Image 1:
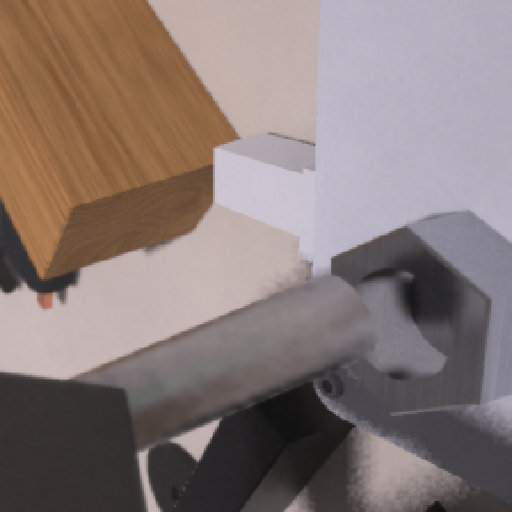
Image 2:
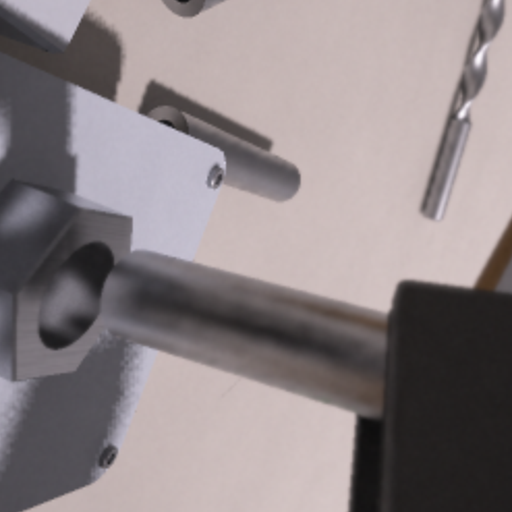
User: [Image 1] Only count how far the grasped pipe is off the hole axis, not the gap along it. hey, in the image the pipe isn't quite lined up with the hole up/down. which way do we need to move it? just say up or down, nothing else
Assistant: down

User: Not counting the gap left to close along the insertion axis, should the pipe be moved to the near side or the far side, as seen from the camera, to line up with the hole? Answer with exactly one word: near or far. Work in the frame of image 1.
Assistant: near

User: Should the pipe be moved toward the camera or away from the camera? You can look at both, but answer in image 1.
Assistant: toward the camera

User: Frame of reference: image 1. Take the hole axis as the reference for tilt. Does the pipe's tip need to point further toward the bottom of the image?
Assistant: Yes

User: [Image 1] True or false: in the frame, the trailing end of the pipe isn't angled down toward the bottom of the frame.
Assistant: False

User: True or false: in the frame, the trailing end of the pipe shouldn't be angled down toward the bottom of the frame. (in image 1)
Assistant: True

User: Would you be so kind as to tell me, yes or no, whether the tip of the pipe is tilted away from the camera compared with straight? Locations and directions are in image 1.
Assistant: No
